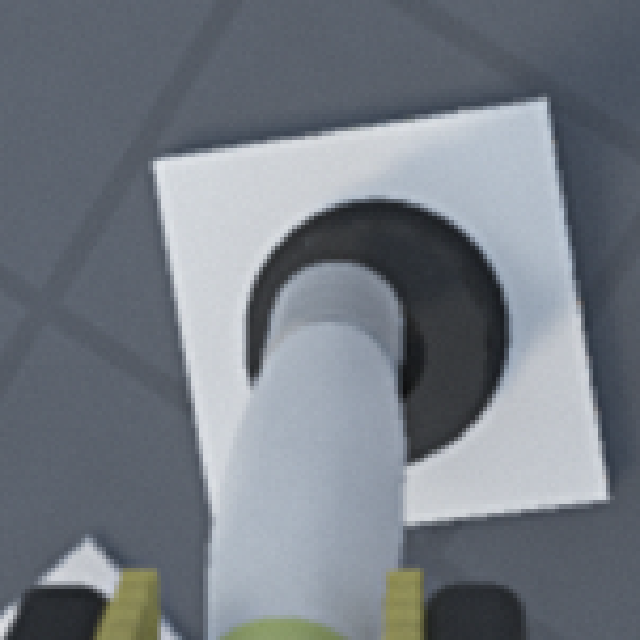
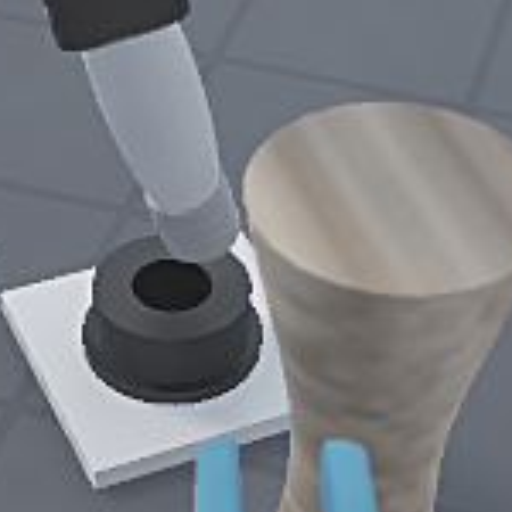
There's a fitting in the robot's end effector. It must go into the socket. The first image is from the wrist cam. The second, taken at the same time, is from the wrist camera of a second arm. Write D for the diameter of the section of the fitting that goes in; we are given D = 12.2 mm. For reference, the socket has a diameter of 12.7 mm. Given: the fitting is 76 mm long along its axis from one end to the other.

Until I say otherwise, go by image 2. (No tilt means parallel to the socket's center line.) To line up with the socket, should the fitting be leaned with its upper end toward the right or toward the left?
Its upper end should be leaned toward the right.
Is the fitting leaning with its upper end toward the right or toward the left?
Its upper end is leaning toward the left.
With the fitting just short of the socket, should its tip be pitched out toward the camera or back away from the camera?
Out toward the camera
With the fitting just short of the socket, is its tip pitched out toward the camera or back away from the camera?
Back away from the camera
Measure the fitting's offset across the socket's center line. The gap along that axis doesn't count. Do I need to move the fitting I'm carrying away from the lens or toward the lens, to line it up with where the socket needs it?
I need to move it toward the lens.
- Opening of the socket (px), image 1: (363, 352)
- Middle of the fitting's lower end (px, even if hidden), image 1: (338, 316)
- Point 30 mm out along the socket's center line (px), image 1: (314, 433)
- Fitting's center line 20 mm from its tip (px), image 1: (322, 429)
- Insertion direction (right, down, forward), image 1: [0.11, -0.06, 0.99]
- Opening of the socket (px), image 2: (172, 284)
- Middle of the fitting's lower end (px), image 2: (203, 234)
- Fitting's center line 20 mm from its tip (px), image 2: (168, 141)
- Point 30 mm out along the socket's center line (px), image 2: (170, 122)
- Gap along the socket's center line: 8 mm
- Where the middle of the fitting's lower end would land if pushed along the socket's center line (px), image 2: (202, 274)
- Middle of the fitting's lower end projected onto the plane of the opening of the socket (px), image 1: (350, 301)
